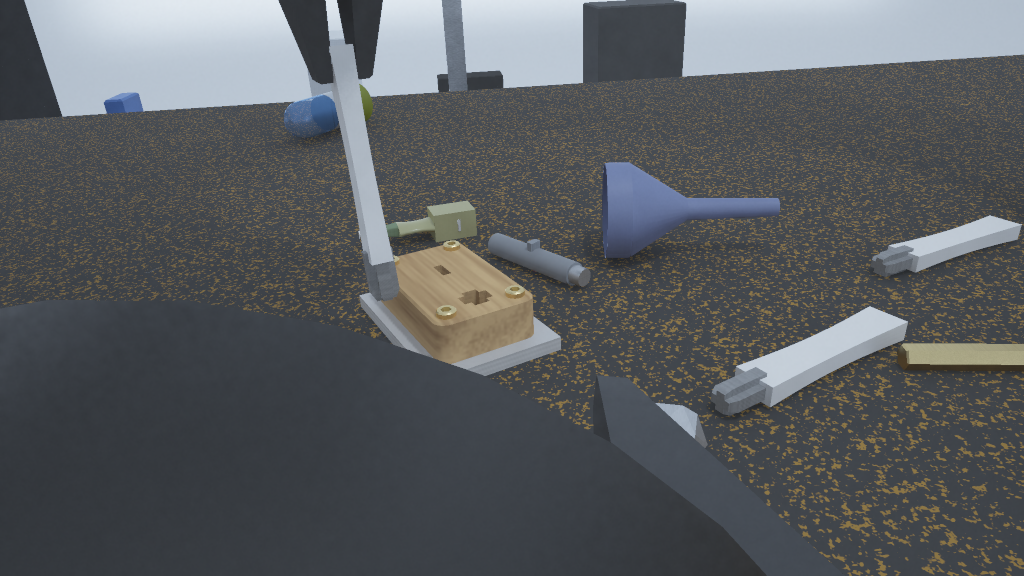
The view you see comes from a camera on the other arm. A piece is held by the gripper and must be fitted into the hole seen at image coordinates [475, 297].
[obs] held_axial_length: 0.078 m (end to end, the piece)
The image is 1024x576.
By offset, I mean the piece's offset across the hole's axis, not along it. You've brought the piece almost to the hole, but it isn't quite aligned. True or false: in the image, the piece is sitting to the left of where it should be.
True

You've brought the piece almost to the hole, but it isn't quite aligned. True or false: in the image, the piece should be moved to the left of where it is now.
False

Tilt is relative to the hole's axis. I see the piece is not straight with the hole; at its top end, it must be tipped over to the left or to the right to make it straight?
It must be tipped to the right.

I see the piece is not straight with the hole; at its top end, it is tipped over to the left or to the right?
It is tipped to the left.

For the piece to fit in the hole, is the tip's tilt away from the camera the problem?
No
